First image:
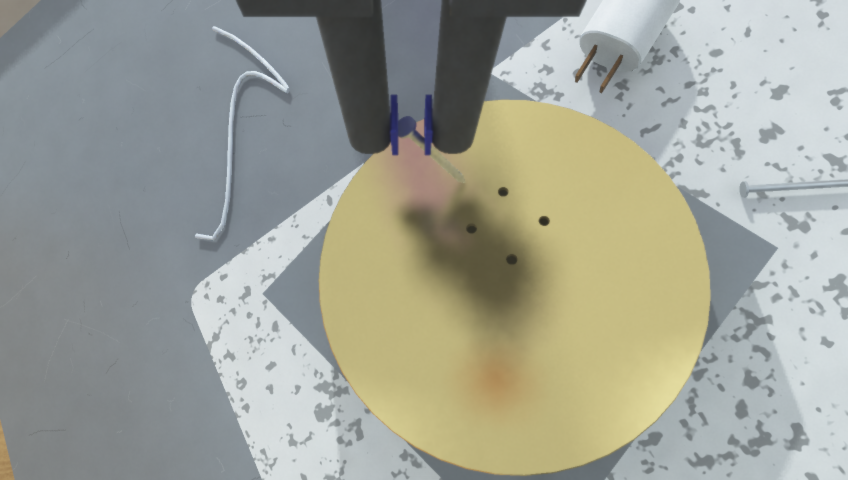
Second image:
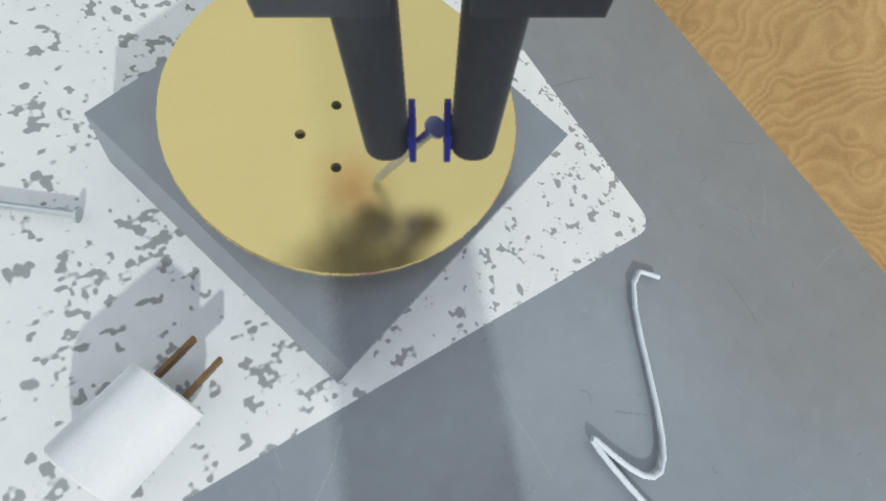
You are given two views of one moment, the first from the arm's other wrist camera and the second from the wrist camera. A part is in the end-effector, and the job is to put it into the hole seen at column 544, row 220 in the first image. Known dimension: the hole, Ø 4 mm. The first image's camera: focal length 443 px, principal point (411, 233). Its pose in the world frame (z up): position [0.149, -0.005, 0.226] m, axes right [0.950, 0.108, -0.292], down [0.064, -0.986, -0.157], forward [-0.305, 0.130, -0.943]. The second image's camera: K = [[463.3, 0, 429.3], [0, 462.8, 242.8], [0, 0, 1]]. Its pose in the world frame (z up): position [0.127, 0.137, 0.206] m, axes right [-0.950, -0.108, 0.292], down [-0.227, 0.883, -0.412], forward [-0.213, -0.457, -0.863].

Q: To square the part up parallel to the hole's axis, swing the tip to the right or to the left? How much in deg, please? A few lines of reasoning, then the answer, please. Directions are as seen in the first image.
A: Tip at (465, 182)
30 mm back along its center line: (429, 149)
If it were straight, that would be at (459, 145)
The difference has a component of 30.9 px to the left
At about 3.01 px/mm, that's 30.9 / 3.01 = 10.3 mm
Its back end leans asin(10.3 / 30) = 20° that way, so its tip points to the right
Answer: left, 20°

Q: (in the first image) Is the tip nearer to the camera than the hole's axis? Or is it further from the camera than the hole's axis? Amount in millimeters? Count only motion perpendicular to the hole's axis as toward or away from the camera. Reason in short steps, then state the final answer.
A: The first image: tip at (465, 182), hole at (544, 220)
The second image: tip at (373, 181), hole at (300, 134)
Let g be the gap along the axis, d the offset away from the first image's camera, and s the offset to the right in the first image
s ≈ -30.2 mm
In the first image it looks 5.4 mm out along the axis: 0.34 g + 0.91 d + 0.24 s = 5.4
In the second image it looks -20.3 mm out along the axis: 0.5 g - 0.81 d + 0.3 s = -20.3
Solving: g = 0.0 mm, d = 13.9 mm
Answer: further, 13.9 mm

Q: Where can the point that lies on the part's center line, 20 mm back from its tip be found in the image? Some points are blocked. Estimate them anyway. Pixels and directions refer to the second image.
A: (397, 161)

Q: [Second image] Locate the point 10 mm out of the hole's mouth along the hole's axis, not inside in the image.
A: (297, 119)

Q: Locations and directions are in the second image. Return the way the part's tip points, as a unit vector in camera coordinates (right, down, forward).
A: [-0.50, 0.24, 0.83]

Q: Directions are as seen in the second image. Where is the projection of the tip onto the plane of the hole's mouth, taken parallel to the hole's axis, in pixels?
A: (373, 182)

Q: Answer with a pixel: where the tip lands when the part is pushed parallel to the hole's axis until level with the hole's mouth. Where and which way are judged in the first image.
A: (465, 182)
